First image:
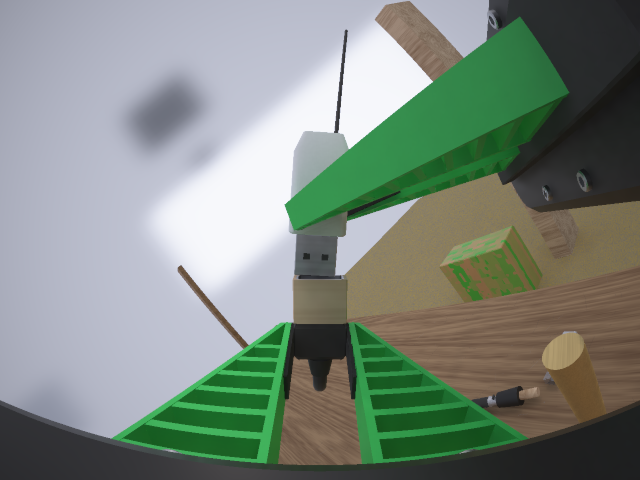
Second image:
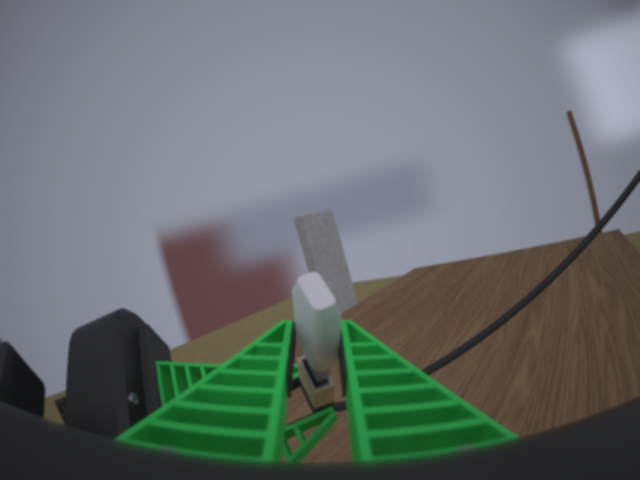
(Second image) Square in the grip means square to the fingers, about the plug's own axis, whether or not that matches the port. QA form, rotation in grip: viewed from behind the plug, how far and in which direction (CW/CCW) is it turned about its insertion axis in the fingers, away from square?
25° CCW
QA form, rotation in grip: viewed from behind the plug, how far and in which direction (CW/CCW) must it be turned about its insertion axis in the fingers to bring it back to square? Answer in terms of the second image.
25° CW
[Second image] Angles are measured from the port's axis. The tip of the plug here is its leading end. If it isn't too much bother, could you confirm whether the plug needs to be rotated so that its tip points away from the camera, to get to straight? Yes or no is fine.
No
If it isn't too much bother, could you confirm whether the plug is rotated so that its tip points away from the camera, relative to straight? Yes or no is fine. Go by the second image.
Yes
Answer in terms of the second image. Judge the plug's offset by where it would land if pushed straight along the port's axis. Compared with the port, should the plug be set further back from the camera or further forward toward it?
Further forward
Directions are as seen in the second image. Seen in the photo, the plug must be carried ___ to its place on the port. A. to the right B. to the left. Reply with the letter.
B
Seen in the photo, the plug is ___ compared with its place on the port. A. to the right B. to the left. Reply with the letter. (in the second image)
A
